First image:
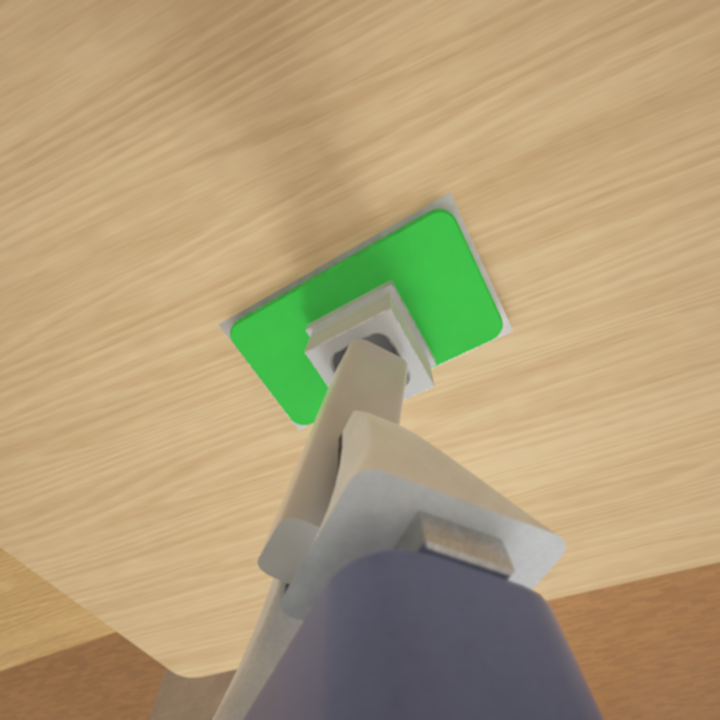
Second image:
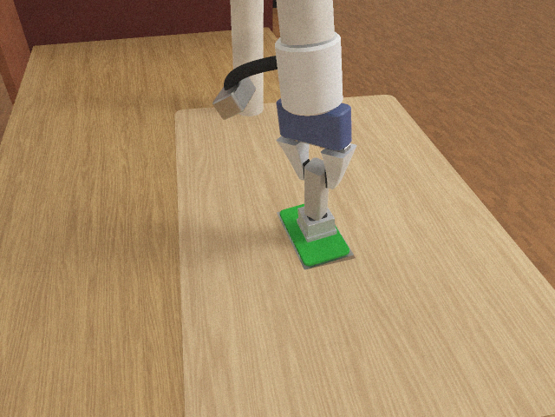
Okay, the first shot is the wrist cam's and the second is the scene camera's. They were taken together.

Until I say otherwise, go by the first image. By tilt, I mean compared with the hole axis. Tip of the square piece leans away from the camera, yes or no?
No
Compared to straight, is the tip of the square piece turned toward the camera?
Yes
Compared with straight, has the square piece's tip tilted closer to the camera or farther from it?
Closer to the camera.
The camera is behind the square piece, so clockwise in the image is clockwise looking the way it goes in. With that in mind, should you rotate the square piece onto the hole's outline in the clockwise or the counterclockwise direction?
Rotate it in the clockwise direction.
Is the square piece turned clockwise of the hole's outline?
No.
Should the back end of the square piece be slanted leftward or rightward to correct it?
It should be slanted rightward.
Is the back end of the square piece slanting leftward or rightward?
It slants leftward.
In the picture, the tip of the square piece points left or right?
right
